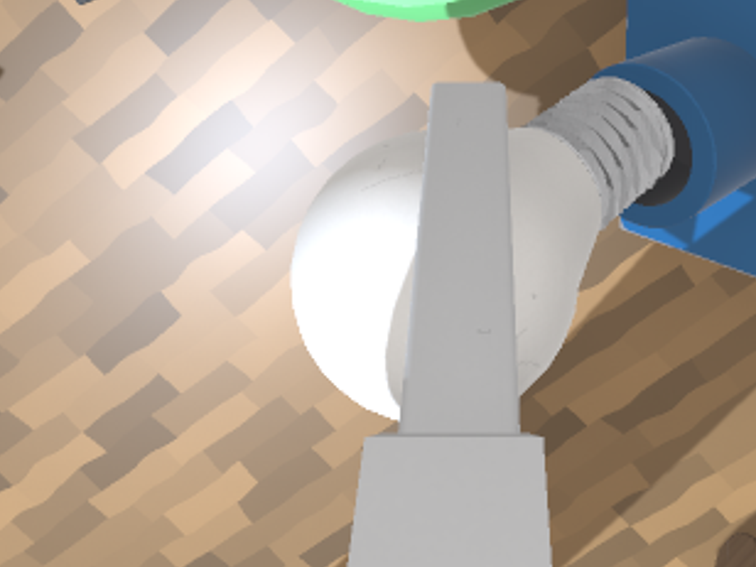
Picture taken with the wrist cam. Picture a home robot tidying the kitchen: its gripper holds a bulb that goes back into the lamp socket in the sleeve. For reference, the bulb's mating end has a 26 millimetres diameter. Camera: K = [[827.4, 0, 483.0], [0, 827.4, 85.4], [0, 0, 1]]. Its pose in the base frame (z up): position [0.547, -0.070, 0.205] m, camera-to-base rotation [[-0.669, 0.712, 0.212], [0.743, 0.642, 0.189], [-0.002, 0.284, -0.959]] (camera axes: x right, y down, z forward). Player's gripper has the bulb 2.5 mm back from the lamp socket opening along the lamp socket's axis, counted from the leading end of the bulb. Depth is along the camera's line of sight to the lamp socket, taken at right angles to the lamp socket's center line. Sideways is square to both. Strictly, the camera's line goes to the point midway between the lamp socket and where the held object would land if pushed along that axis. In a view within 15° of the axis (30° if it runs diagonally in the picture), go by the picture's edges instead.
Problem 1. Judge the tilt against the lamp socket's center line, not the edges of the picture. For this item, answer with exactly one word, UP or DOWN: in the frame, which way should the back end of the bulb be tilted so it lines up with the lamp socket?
UP
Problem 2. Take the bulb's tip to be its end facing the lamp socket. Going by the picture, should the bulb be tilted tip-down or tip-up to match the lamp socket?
tip-down
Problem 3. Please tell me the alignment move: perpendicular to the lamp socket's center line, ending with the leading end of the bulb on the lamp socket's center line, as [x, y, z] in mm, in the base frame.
[2.2, 3.8, 1.2]
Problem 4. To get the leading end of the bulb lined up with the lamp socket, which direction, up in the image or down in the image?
Down
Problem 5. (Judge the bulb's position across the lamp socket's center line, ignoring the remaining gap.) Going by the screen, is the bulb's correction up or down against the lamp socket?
The correction is down on the screen.
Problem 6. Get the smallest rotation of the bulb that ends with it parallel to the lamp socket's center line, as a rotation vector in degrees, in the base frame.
[5, -6, -8]
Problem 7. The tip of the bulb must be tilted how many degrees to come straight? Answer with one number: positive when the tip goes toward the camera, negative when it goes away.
-7°
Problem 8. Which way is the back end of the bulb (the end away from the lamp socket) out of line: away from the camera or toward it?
Away from the camera
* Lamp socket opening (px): (637, 147)
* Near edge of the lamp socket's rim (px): (684, 126)
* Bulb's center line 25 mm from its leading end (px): (550, 185)
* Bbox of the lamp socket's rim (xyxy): [588, 87, 692, 205]
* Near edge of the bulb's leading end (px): (662, 112)
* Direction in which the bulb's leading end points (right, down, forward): [0.68, -0.40, 0.61]
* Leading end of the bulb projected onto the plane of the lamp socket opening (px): (631, 126)
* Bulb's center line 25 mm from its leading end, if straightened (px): (549, 162)
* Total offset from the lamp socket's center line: 4.6 mm
